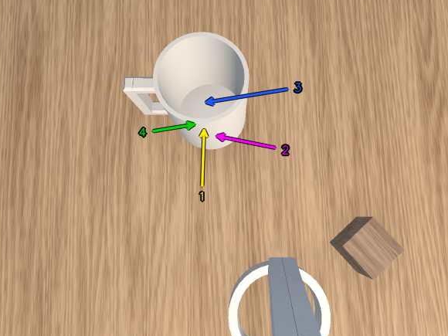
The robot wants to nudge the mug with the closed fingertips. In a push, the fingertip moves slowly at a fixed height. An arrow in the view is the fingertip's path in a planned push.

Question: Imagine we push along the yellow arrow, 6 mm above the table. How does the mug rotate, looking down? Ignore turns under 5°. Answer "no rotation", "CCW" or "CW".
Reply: no rotation
